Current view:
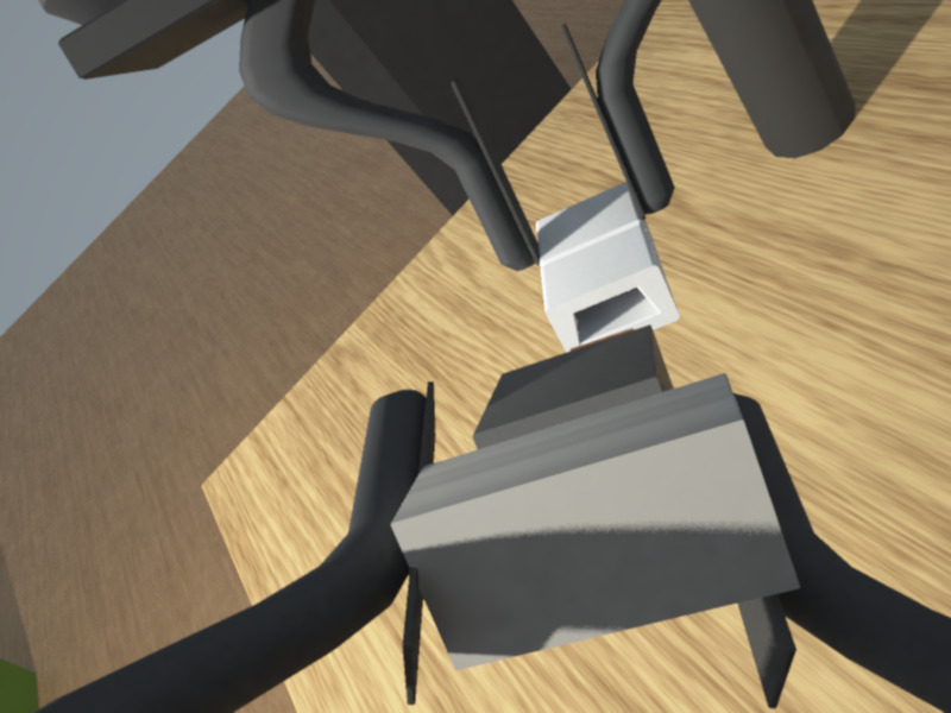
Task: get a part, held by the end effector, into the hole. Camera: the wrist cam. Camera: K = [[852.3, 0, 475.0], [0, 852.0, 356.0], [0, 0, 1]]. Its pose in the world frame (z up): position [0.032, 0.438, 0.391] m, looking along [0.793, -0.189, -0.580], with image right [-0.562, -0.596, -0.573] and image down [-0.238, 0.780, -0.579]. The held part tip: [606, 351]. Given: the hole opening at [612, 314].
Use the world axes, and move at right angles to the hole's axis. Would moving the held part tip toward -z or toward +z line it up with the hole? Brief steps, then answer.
Move to the right ≈ 1.8 mm, along [-0.62, -0.71, -0.34]
Move away from the viewer ≈ 1.4 mm, along [0.10, 0.36, -0.93]
z: 1.8 × -0.34 + 1.4 × -0.93 = -1.9 mm
Answer: -z
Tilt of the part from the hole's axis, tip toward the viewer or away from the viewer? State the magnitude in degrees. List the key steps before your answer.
Tip at [606, 351]
50 mm back along its center line: [589, 540]
If it were straight, that would be at [679, 711]
The difference has a component of 146.3 px toward the viewer
At about 8.46 px/mm, that's 146.3 / 8.46 = 17.3 mm
Its tail end leans asin(17.3 / 50) = 20° that way, so its tip points away from the viewer
Answer: 20 degrees away
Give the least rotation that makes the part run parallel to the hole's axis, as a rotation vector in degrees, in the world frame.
[-13, -16, -3]
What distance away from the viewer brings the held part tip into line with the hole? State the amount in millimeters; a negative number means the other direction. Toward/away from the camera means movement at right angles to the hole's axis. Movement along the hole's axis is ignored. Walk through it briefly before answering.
Tip at [606, 351], hole at [612, 314]
Gap along the axis ≈ 10.1 mm
Pushed straight in, it lands at [598, 309]
Its miss has a component of 8.6 px toward the viewer
Scale that way ≈ 6.14 px/mm
Offset = 8.6 / 6.14 = 1.4 mm
Answer: 1.4
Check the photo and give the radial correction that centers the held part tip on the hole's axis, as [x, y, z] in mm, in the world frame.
[-0.9, -0.7, -1.9]
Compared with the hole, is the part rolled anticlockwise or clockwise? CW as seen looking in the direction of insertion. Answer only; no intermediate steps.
Clockwise
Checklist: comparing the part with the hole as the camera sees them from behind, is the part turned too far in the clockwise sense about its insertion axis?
Yes
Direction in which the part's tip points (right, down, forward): [0.17, -0.28, 0.95]
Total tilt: 21 degrees
